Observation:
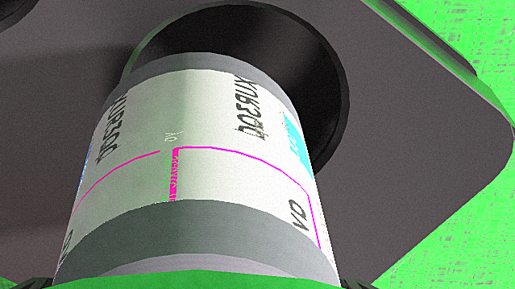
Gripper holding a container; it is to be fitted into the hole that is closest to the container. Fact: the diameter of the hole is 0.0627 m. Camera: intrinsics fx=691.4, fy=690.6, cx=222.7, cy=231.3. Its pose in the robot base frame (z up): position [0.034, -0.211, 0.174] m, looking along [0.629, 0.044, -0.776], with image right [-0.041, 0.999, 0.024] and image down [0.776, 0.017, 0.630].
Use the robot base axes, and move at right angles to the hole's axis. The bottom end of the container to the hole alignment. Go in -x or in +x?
-x
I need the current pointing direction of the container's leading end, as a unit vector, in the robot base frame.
[0.05, 0.00, -1.00]
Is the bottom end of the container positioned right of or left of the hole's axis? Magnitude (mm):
left, 10.0 mm
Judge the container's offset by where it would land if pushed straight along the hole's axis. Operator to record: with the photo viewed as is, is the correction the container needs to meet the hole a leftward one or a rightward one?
Rightward
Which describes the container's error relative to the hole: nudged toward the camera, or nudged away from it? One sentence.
It's nudged away from the camera.
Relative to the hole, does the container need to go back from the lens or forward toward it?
Forward toward the lens, 3.2 mm.
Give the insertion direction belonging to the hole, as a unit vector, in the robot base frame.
[0.00, 0.00, -1.00]
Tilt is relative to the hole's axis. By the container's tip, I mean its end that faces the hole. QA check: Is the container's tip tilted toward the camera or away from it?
The tip is tilted 3° away from the camera.
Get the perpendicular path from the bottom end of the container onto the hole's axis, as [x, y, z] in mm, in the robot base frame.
[-3.8, 9.8, 0.0]
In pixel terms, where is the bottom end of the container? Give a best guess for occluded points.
(198, 148)
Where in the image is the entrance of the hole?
(233, 114)
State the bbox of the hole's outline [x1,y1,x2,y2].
[124, 7, 342, 201]
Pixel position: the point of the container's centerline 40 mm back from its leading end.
(198, 234)
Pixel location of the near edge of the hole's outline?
(231, 7)
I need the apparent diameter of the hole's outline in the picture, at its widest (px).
219 px
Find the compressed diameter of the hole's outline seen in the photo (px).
193 px
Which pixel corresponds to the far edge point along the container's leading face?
(202, 226)
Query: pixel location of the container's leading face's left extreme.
(102, 151)
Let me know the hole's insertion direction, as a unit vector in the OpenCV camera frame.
[-0.02, -0.63, 0.78]
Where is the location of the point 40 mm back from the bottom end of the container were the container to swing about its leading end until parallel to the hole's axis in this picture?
(198, 241)
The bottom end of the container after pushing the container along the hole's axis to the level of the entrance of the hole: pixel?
(199, 125)
